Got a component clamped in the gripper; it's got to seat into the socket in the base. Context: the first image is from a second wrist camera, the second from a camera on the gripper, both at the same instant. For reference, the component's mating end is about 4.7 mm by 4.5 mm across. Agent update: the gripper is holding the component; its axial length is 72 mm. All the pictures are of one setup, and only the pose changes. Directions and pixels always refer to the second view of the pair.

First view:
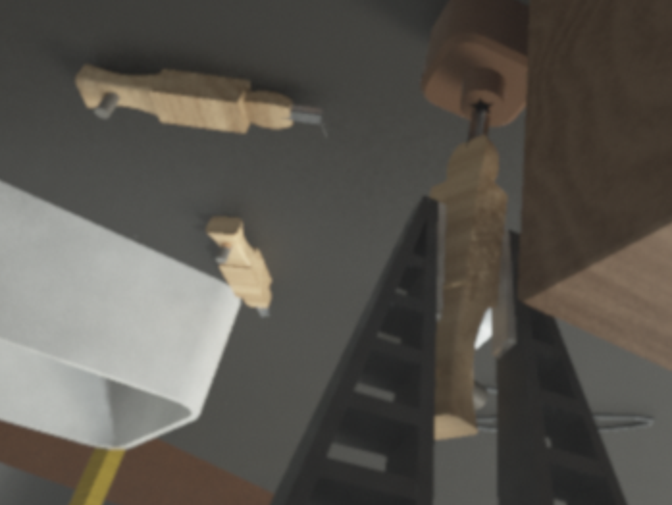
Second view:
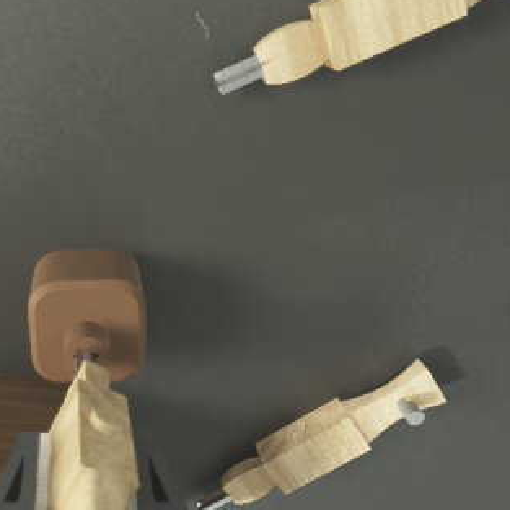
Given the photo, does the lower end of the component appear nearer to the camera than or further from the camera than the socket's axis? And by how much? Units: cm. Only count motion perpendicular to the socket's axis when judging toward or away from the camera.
nearer, 0.16 cm
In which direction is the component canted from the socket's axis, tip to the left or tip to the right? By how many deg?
left, 2 deg
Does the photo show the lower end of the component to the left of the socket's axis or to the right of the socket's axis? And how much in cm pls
left, 0.06 cm

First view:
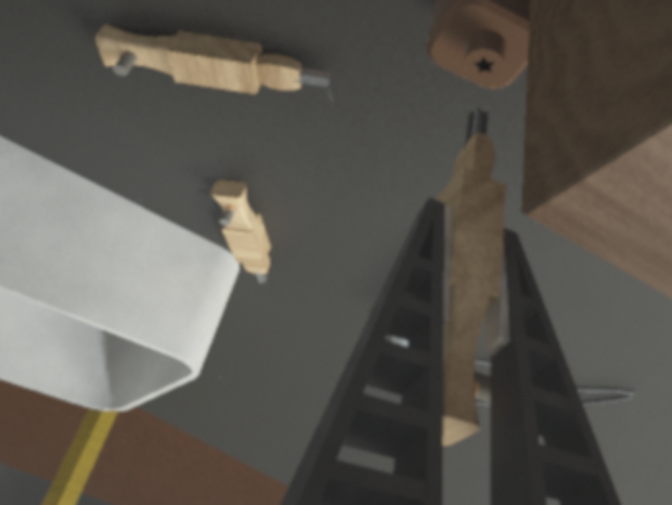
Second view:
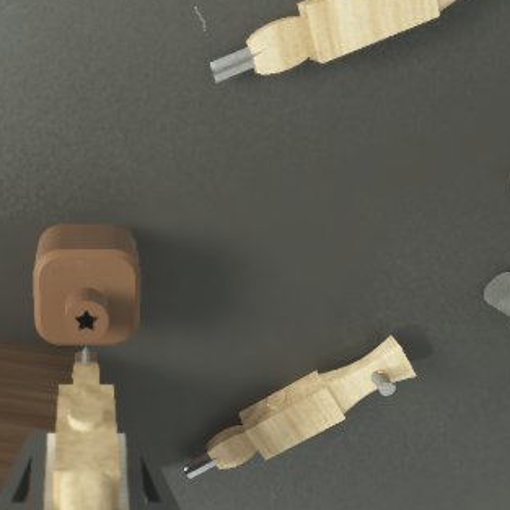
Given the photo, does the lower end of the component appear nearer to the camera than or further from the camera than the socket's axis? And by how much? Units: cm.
0.00 cm
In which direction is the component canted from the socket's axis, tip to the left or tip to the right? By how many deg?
0 deg
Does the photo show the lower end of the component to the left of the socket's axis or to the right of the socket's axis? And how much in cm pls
left, 0.01 cm

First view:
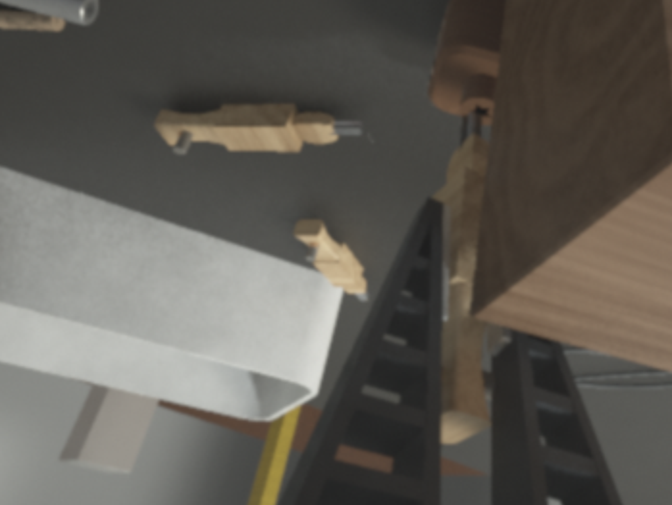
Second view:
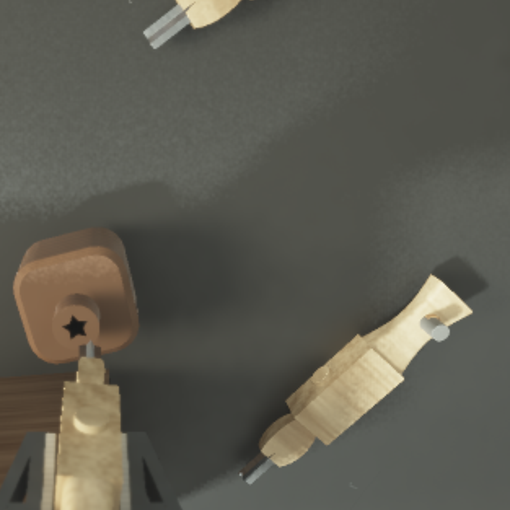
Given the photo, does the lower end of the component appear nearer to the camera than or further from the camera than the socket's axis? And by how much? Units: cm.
further, 0.27 cm
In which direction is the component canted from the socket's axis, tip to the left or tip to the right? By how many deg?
left, 1 deg
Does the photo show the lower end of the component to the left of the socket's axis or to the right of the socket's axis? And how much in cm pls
right, 0.35 cm

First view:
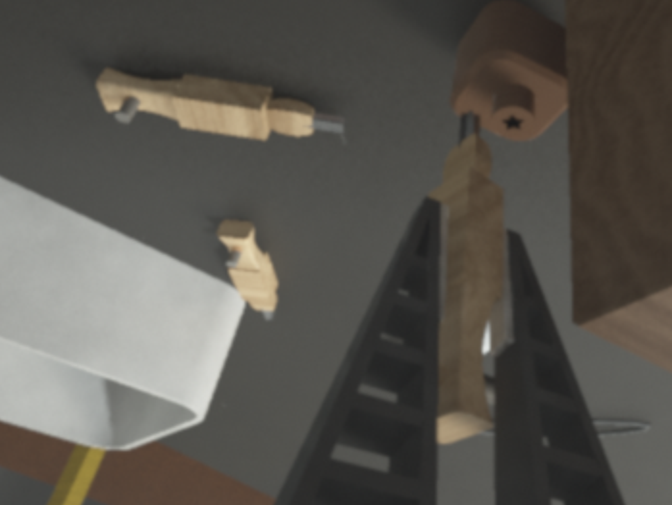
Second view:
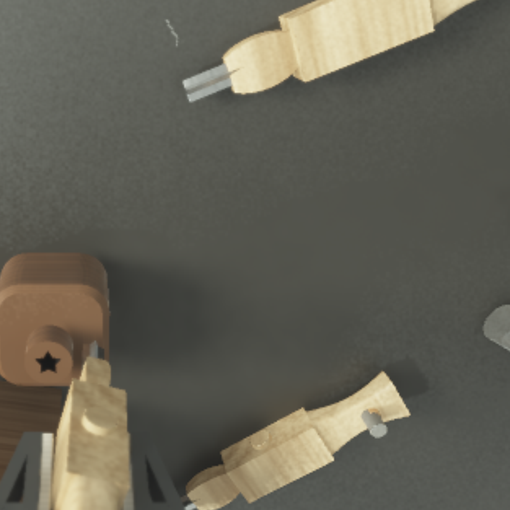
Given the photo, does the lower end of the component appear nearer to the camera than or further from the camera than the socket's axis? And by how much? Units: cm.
nearer, 0.40 cm
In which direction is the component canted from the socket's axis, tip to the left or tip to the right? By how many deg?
right, 1 deg
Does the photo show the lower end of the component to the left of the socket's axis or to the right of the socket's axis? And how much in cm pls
right, 0.96 cm
